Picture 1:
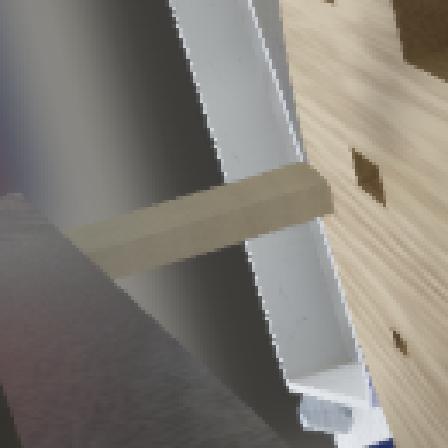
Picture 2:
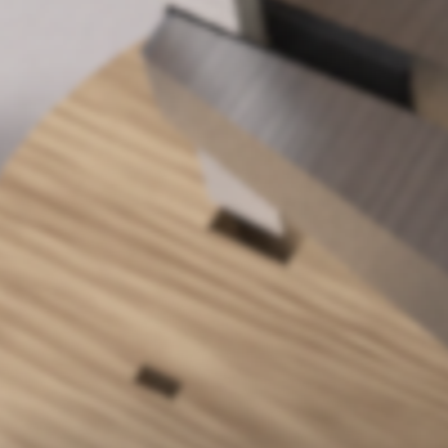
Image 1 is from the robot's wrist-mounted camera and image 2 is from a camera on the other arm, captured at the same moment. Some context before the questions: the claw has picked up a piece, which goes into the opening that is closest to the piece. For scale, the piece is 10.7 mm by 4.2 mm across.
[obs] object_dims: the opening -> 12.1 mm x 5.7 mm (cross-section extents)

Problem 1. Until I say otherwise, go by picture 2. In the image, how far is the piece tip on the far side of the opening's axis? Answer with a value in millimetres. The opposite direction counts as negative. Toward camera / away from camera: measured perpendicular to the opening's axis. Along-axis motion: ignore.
0.6
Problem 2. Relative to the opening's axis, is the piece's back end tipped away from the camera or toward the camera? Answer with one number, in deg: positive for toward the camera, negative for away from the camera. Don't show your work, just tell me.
0.2
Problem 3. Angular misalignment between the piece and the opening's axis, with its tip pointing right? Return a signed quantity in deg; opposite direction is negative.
-0.2
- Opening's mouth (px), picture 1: [367, 176]
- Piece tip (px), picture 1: [320, 185]
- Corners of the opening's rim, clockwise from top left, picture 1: [348, 144], [378, 167], [387, 210], [357, 184]
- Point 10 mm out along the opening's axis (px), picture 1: [293, 199]
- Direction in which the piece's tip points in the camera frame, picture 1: [0.96, -0.28, -0.04]
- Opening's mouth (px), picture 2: [256, 230]
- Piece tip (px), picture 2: [254, 204]
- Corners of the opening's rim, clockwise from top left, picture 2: [227, 194], [308, 232], [286, 267], [205, 228]
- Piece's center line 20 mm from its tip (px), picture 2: [237, 128]
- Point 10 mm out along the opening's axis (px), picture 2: [248, 195]
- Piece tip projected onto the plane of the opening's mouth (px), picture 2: [259, 226]
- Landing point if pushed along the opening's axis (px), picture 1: [366, 171]
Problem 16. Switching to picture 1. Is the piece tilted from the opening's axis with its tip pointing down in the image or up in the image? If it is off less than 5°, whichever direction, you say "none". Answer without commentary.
none
